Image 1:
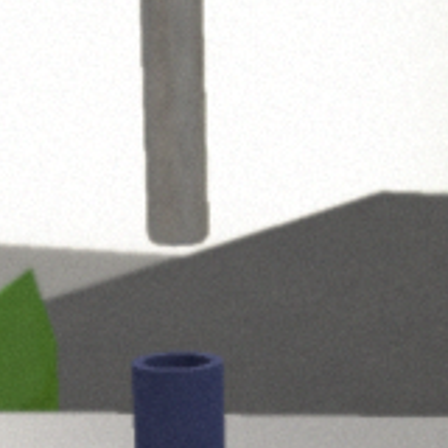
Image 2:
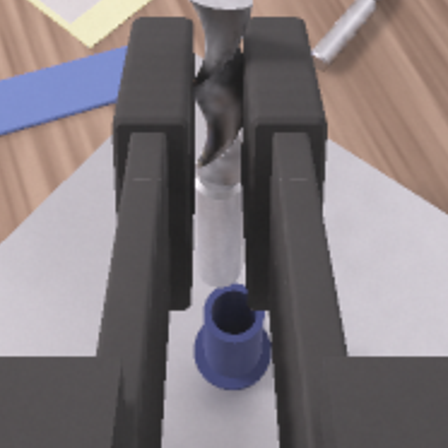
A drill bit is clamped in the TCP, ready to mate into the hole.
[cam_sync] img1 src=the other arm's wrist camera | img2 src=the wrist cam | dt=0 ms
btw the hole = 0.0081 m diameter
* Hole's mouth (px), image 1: [177, 361]
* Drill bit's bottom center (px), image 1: [178, 242]
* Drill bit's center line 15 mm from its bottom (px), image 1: [174, 114]
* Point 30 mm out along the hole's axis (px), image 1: [168, 105]
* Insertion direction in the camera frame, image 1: [0.03, 0.96, 0.29]
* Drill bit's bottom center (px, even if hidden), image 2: [219, 268]
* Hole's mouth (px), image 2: [234, 312]
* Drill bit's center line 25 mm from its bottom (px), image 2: [219, 194]
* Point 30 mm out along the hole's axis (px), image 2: [237, 235]
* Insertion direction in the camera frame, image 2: [0.00, 0.62, 0.79]
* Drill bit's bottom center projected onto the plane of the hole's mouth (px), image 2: [218, 300]
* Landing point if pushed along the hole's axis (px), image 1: [182, 355]
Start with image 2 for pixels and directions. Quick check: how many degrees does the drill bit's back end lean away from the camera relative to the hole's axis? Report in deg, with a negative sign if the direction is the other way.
0
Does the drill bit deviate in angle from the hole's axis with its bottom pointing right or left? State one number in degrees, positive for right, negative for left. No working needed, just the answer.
0
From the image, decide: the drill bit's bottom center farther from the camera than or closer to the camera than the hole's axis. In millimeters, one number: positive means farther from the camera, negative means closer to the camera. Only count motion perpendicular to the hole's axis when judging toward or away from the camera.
+2.1
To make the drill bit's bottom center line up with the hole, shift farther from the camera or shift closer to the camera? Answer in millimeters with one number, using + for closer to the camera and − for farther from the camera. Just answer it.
+2.1
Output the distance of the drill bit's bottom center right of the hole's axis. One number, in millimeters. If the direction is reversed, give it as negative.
-2.7
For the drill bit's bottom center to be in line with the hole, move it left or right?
Right
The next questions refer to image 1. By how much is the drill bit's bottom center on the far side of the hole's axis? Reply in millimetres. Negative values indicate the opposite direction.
+3.4
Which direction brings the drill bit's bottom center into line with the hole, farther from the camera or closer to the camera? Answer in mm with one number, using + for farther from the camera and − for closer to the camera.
-3.4
